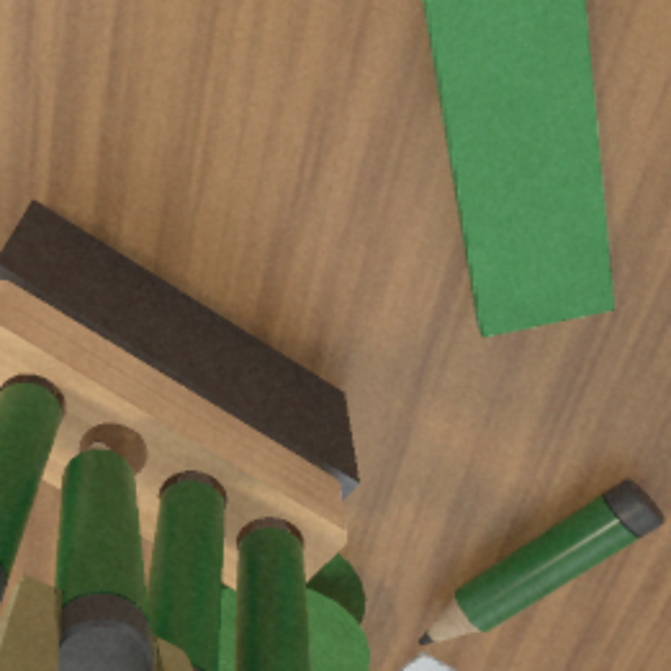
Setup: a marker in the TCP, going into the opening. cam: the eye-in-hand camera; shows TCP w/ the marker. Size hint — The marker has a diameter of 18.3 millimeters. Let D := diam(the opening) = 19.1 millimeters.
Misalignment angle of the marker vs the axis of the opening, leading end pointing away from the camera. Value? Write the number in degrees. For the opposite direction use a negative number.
13
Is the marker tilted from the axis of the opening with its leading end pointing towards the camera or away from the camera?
away
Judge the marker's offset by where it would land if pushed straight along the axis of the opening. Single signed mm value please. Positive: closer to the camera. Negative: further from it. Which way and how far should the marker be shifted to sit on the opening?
-2.8
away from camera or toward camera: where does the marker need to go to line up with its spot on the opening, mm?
away from camera, 2.8 mm
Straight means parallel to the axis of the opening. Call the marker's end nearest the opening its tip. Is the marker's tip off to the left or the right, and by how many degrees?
The left, 6°
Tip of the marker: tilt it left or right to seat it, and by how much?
Right by 6°
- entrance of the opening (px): (113, 452)
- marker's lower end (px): (97, 442)
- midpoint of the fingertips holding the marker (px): (100, 618)
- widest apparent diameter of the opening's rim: 69 px
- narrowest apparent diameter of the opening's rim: 56 px
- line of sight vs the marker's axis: 23°
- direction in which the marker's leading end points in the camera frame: [0.00, -0.32, 0.95]
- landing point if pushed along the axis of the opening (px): (98, 440)
